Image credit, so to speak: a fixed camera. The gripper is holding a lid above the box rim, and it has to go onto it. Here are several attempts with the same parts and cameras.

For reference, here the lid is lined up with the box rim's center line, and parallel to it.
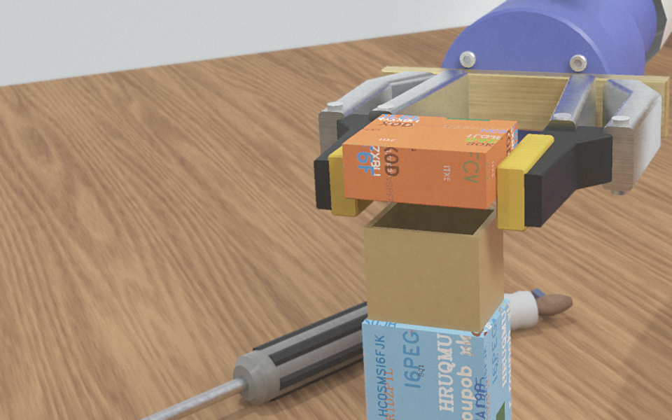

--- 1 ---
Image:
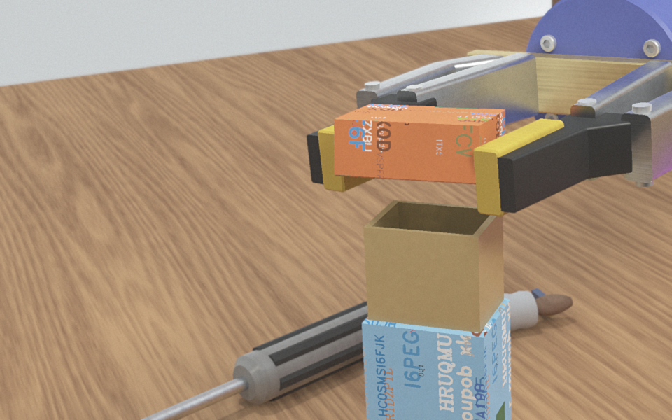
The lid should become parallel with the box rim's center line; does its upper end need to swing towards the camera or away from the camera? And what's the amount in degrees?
towards, 6.7°

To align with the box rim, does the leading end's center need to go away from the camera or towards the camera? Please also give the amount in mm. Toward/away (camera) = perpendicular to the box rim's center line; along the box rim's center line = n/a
towards, 1.4 mm

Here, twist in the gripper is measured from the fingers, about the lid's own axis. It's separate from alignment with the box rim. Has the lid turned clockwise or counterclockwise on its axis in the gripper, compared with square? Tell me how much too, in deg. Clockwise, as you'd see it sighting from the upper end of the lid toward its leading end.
counterclockwise, 21.9°

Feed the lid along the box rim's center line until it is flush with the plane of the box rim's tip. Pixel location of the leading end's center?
(422, 216)

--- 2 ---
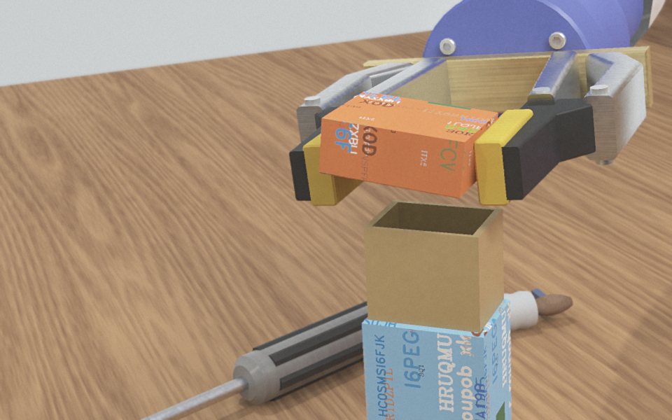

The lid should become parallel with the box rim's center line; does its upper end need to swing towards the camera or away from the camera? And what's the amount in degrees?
away, 1.4°

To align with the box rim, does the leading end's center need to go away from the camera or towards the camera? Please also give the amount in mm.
towards, 0.3 mm

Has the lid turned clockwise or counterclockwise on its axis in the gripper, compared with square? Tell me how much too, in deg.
counterclockwise, 0.1°

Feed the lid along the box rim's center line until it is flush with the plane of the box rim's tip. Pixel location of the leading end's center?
(409, 218)

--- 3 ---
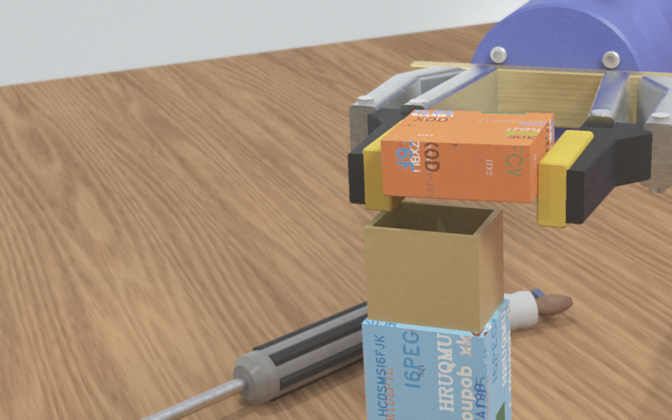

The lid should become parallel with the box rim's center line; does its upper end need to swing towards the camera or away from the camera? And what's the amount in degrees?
away, 0.1°

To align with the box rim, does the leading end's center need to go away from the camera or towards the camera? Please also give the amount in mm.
away, 2.9 mm

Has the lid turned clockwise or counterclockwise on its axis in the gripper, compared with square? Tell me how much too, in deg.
counterclockwise, 2.2°

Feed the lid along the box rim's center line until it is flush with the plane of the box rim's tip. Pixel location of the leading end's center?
(471, 220)

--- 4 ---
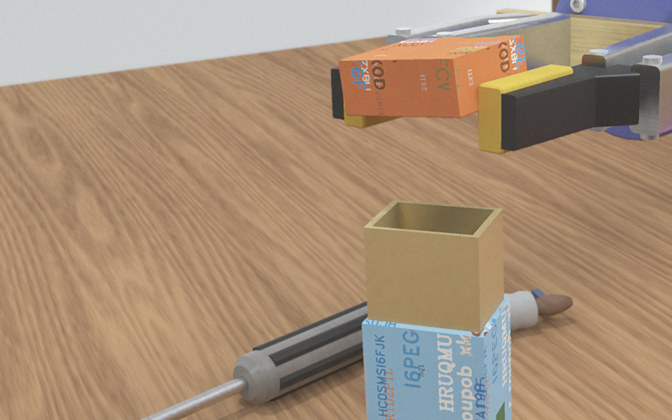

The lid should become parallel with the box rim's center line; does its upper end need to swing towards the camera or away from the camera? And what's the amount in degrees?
towards, 4.0°

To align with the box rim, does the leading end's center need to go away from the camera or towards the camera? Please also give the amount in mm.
towards, 5.0 mm

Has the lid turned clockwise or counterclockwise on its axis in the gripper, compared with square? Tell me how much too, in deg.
counterclockwise, 2.1°

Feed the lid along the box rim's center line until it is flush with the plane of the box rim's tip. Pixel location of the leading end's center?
(440, 211)

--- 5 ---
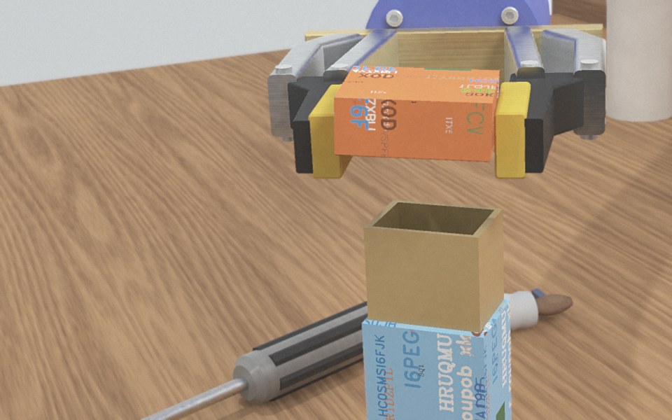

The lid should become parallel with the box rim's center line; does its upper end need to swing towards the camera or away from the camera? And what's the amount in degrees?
away, 2.1°

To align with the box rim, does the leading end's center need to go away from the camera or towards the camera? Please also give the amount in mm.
away, 8.5 mm

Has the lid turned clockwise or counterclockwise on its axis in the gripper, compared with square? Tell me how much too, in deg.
0.0°

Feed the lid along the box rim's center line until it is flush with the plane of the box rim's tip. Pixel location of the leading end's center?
(421, 230)

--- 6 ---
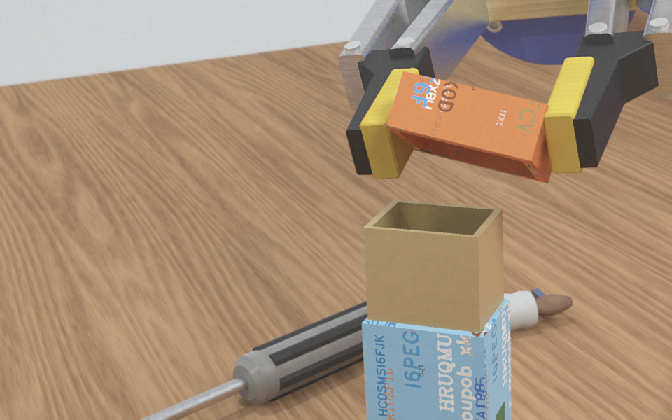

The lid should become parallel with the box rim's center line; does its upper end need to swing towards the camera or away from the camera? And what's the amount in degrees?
towards, 25.1°

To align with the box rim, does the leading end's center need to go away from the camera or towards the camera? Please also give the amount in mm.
away, 2.1 mm

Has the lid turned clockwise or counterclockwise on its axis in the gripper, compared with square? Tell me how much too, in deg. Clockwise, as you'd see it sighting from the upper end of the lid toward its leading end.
counterclockwise, 6.0°

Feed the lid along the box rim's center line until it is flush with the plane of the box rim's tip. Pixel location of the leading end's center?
(470, 219)

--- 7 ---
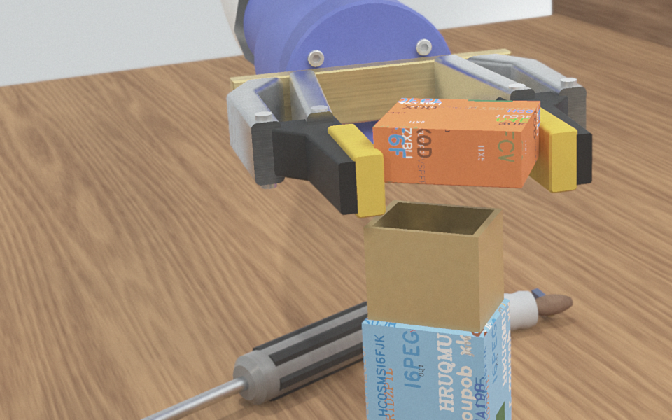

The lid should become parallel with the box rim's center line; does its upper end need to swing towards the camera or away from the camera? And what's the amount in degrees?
0.0°

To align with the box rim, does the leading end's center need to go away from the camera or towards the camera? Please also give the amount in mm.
towards, 2.5 mm

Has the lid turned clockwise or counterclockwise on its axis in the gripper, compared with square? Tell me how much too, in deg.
clockwise, 30.5°

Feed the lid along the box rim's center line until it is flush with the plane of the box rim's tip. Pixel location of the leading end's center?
(460, 213)
